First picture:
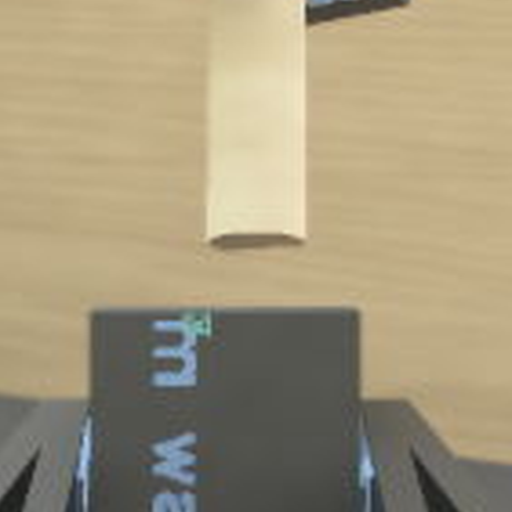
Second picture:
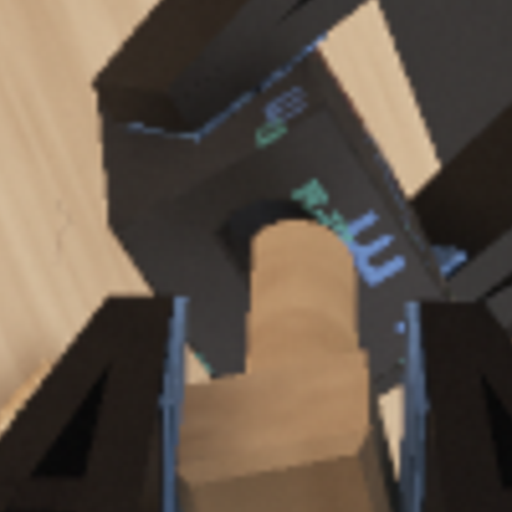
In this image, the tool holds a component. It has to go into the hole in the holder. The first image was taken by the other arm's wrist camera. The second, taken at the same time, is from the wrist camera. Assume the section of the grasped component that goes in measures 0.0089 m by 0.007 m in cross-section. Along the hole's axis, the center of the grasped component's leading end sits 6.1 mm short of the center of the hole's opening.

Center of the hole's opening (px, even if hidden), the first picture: (256, 310)
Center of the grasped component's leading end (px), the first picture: (256, 242)
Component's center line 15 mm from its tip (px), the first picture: (256, 85)
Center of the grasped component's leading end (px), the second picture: (297, 272)
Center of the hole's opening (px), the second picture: (270, 255)
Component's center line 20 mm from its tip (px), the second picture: (294, 397)
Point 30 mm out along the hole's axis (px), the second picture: (315, 417)
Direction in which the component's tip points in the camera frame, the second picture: [0.04, -0.38, 0.93]
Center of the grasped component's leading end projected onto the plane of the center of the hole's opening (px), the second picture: (288, 244)
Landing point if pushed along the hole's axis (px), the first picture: (256, 309)
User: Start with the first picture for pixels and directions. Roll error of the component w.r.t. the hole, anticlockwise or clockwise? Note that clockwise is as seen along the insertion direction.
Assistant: Clockwise
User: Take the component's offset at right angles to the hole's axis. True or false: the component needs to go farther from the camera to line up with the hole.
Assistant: True
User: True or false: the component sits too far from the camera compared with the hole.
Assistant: False
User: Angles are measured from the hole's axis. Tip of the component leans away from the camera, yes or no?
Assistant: No
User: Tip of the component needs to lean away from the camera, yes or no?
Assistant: Yes
